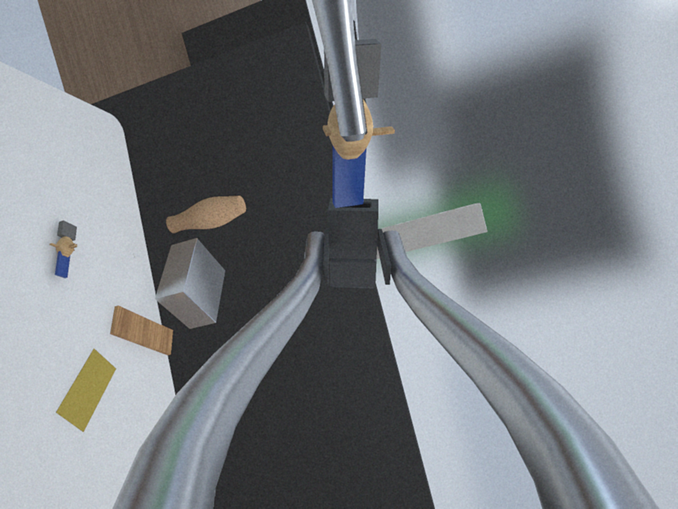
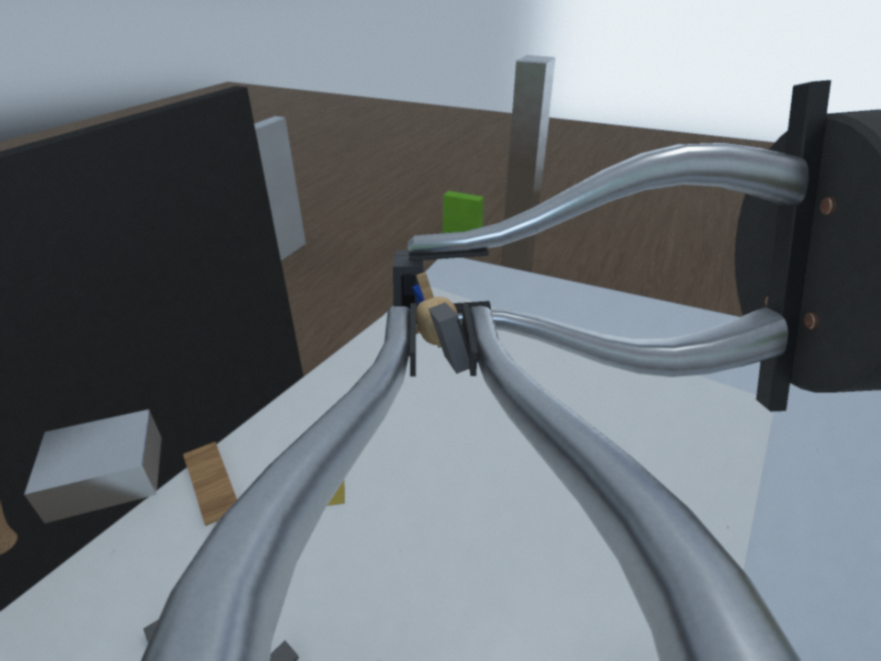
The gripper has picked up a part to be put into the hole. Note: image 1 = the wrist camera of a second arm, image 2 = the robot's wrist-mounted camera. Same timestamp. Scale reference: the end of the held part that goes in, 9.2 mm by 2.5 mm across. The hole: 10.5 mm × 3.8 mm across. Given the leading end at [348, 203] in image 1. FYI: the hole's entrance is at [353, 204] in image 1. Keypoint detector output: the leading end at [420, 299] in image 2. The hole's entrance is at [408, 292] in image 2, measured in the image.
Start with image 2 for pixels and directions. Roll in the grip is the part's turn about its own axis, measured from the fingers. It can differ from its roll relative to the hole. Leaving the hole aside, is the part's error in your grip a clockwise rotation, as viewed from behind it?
No

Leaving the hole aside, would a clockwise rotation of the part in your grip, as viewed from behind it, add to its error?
No

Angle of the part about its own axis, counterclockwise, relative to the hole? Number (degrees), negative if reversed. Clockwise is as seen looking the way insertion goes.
18

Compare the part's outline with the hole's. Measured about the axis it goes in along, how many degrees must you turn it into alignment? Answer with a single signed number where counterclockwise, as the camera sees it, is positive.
-18 degrees

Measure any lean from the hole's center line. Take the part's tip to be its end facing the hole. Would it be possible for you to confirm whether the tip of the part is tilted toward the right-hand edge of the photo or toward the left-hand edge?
It is tilted toward the left-hand edge.

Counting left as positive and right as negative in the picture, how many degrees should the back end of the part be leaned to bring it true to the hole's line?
10°

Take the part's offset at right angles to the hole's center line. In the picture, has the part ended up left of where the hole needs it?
No

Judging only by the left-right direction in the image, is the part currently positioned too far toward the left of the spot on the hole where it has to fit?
No

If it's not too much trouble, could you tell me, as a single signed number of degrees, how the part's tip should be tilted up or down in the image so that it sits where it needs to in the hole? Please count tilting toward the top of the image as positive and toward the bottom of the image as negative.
+2°

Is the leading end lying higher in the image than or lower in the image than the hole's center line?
Lower

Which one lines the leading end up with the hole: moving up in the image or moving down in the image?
Up
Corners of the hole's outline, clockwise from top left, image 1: [337, 201], [370, 202], [370, 207], [336, 206]
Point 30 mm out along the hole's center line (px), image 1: [354, 107]
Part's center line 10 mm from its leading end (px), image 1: [348, 175]
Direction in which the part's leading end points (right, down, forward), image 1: [-0.01, 0.74, 0.67]
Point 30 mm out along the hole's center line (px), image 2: [406, 322]
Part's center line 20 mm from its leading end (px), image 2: [433, 315]
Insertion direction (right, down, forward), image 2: [-0.04, -0.31, 0.95]
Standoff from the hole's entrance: 2.0 mm
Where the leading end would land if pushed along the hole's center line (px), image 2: [420, 297]
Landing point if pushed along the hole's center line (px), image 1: [348, 209]
